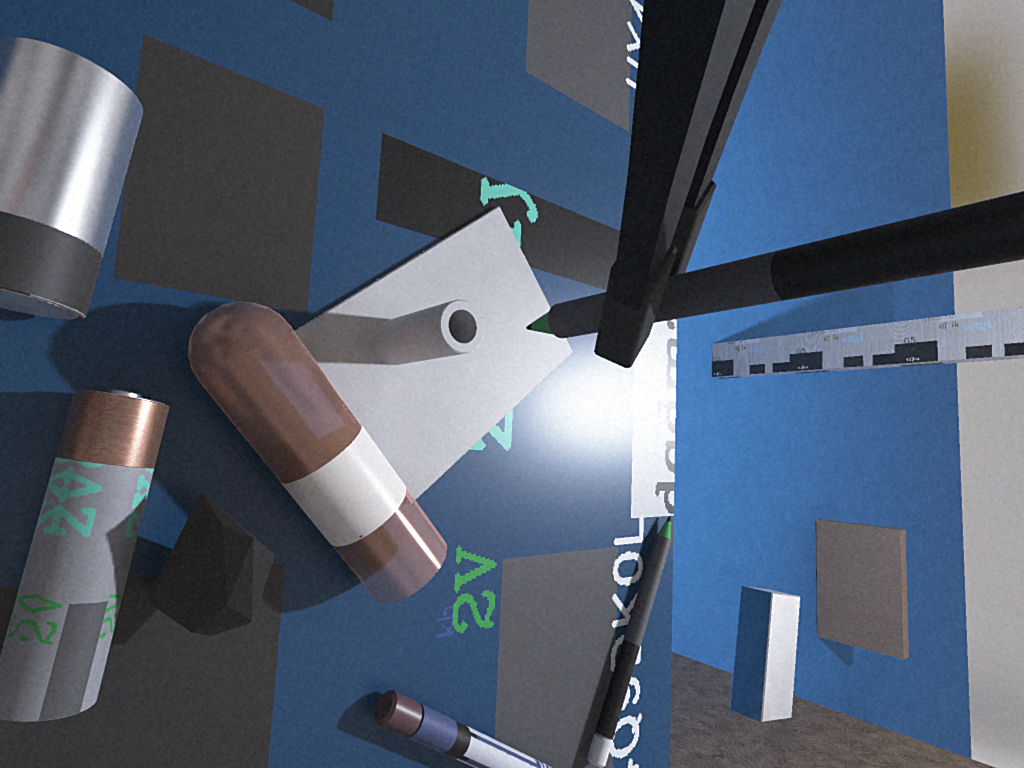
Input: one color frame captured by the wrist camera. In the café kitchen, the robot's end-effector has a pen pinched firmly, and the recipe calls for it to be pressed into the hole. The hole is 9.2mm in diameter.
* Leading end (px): (527, 327)
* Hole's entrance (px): (462, 326)
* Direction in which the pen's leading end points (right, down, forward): [-0.63, 0.06, 0.77]
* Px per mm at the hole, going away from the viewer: 3.1
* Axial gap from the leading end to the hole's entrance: 28.8 mm
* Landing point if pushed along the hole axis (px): (455, 342)
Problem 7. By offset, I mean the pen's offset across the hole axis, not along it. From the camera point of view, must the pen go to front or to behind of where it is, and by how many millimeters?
To behind, 3.4 mm
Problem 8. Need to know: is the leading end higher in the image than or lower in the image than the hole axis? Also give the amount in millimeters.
Lower, 3.6 mm
